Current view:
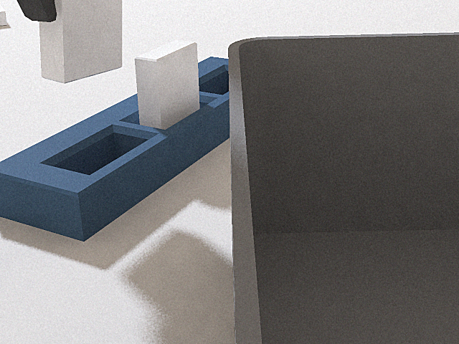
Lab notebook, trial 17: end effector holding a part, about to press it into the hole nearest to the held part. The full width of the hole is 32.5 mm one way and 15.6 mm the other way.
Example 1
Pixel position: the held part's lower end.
x=83, y=73
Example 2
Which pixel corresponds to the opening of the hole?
x=101, y=147
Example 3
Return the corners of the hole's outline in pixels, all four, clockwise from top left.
x=48, y=161, x=113, y=127, x=150, y=134, x=88, y=171
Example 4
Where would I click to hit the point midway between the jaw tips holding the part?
x=79, y=6
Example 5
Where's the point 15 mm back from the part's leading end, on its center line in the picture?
x=82, y=24
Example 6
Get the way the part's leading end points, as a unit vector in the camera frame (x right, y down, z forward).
[-0.06, 0.92, 0.39]
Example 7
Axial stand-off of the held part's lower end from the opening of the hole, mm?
24.2 mm
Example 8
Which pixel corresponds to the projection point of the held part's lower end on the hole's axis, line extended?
x=94, y=74
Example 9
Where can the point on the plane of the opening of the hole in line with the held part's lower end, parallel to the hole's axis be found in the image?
x=91, y=145
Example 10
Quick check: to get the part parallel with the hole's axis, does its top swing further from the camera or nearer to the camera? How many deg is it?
1.3° nearer
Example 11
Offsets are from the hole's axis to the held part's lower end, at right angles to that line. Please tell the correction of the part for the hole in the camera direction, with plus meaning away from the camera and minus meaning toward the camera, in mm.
-2.8 mm
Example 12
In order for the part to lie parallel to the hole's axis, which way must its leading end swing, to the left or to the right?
Right
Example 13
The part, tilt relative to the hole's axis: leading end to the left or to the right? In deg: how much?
5.0° left
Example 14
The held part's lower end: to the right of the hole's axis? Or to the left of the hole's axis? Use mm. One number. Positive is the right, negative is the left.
-3.1
